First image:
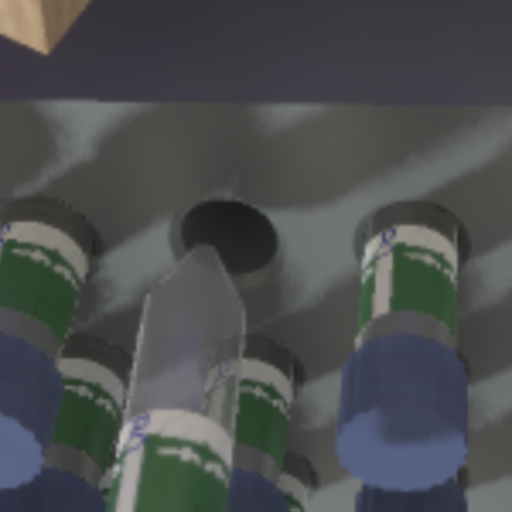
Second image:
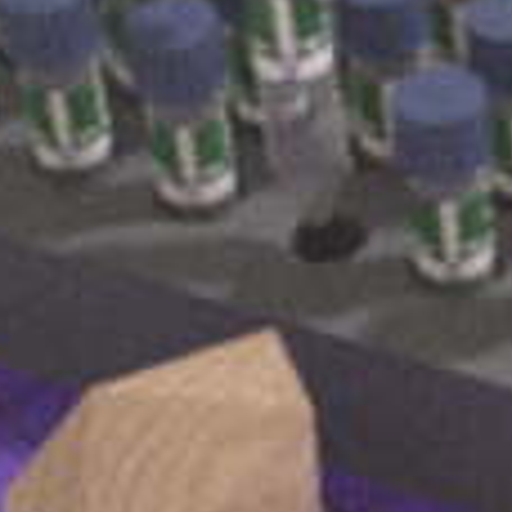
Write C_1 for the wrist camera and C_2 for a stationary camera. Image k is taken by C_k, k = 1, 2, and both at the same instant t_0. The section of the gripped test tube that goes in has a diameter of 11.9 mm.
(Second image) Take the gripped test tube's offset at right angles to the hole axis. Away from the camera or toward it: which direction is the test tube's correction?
Away from the camera.

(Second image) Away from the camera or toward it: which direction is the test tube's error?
Toward the camera.

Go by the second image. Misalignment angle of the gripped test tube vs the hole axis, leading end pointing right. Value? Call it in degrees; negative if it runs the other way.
1

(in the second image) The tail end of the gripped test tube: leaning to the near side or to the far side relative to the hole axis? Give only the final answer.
far side

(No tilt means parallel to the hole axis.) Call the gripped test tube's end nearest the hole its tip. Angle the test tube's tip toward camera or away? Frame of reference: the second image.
away
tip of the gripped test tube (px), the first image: (204, 252)
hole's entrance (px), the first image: (228, 244)
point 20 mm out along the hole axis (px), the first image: (207, 354)
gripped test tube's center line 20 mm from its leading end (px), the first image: (187, 371)
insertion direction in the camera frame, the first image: [-0.01, -0.77, 0.64]
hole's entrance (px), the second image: (325, 232)
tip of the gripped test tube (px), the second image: (317, 219)
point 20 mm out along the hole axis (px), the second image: (312, 135)
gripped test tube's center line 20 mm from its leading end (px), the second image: (302, 116)
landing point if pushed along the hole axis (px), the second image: (321, 249)
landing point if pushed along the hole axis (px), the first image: (211, 219)
